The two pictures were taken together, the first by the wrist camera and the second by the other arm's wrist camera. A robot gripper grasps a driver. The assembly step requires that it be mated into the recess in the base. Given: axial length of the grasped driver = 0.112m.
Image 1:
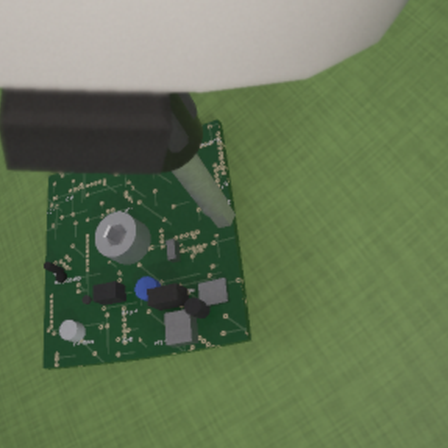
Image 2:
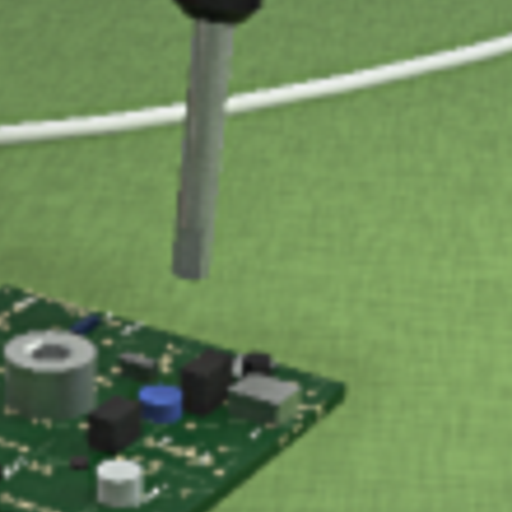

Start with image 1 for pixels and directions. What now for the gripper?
Swing the driver's rear end 6° down in the image and 6° farther from the camera, pivoting on its leading end. Move the driver 23 mm down in the image and 32 mm farther from the camera. Then guide it straight in.
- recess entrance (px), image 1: (115, 234)
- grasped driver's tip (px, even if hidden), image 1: (223, 217)
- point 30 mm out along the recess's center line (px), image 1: (61, 202)
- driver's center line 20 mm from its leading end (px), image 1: (205, 192)
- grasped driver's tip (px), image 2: (189, 276)
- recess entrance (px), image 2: (50, 350)
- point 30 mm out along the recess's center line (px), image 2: (46, 189)
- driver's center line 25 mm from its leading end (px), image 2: (202, 147)
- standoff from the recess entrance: 2 mm
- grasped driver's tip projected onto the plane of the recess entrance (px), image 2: (189, 286)
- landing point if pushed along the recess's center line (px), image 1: (226, 219)
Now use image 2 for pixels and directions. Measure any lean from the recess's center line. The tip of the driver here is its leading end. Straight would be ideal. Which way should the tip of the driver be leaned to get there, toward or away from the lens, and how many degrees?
Away from the lens, 7°
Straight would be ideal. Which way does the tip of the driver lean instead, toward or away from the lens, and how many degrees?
Toward the lens, 7°
